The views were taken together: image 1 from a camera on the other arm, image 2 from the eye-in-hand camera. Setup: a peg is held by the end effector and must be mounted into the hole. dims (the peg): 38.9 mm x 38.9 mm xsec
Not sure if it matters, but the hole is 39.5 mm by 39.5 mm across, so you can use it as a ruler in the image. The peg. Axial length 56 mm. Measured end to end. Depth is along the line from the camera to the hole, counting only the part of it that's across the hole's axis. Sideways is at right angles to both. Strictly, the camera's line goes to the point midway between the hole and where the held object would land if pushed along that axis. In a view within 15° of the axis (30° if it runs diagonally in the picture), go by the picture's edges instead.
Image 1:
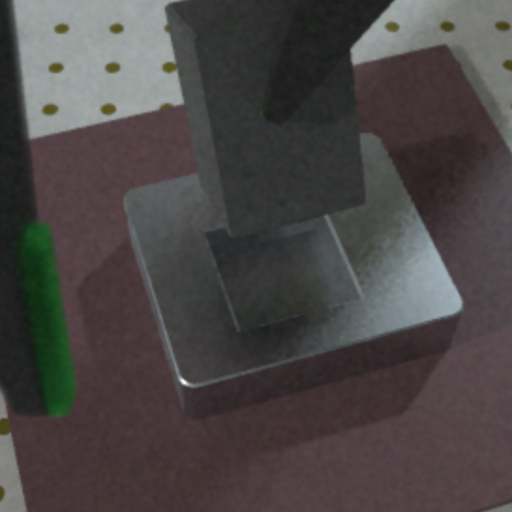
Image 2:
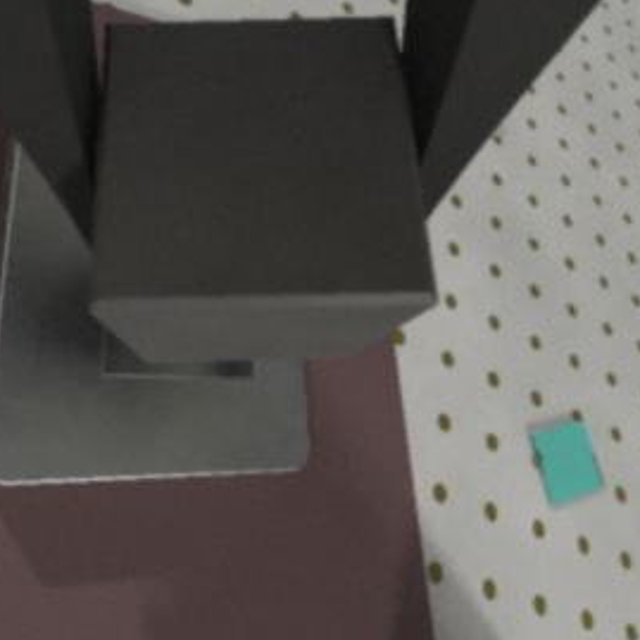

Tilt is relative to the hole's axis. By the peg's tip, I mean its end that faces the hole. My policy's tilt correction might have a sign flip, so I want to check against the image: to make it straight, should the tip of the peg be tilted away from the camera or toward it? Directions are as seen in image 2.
The tip should be tilted toward the camera.

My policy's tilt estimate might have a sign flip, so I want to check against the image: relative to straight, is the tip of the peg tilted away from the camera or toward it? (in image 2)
The tip is tilted away from the camera.

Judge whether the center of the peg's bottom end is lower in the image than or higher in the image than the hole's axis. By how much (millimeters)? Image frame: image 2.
0.4 mm lower

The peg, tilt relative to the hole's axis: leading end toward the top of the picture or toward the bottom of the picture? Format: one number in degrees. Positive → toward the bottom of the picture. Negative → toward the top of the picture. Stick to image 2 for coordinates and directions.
12

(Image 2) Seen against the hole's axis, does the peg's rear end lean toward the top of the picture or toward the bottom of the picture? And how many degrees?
12° up

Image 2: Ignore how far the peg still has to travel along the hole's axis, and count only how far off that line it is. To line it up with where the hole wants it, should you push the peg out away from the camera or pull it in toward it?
Push out
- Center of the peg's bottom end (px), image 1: (280, 197)
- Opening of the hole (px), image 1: (281, 262)
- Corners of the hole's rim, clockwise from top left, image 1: (204, 230), (319, 201), (361, 296), (240, 328)
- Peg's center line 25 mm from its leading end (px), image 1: (267, 115)
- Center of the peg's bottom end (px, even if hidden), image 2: (242, 265)
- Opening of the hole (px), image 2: (184, 295)
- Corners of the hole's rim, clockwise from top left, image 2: (112, 212), (248, 231), (255, 377), (105, 372)
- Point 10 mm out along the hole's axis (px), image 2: (201, 286)
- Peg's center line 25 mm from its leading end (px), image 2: (246, 227)
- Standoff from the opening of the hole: 32.0 mm
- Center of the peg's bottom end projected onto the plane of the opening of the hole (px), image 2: (182, 298)
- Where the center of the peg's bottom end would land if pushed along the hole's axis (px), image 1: (278, 261)
